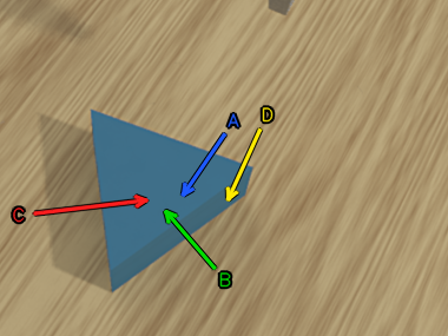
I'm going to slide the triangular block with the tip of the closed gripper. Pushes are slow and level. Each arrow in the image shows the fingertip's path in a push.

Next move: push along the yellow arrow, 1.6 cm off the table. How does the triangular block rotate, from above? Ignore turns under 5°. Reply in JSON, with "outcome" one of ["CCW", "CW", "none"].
{"outcome": "CW"}

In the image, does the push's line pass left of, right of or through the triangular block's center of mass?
Right of it

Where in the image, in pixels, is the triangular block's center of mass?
[150, 193]

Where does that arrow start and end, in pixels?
From [259, 129] to [228, 199]
